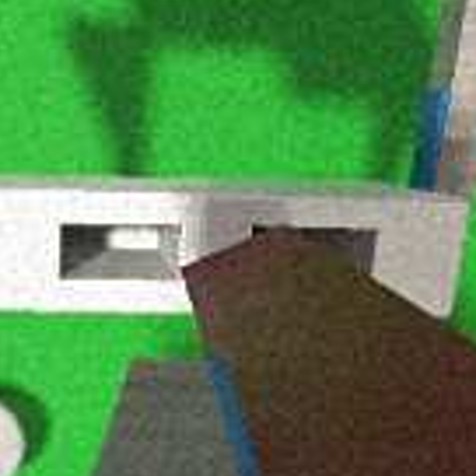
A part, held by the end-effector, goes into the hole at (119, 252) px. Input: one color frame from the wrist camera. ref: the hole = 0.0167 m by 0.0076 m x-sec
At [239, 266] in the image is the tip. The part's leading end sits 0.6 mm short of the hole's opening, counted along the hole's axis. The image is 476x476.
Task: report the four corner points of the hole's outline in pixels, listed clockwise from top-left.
[59, 222], [182, 225], [178, 282], [58, 279]

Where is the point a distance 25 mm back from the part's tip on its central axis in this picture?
[262, 297]

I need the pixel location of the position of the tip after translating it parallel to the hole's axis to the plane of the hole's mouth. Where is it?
[238, 265]

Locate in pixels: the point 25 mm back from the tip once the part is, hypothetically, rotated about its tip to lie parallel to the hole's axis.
[274, 297]

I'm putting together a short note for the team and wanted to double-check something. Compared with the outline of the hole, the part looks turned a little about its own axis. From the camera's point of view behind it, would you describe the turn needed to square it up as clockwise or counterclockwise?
Clockwise

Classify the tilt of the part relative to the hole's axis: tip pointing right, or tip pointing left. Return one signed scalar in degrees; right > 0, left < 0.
3

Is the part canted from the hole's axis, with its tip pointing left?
No

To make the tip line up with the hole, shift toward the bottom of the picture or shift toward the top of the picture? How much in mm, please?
1.7 mm up

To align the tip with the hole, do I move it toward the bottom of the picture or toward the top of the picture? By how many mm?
1.7 mm up

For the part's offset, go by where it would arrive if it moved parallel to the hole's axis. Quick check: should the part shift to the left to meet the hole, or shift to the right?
It should shift to the left.

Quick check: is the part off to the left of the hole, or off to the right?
It's off to the right.
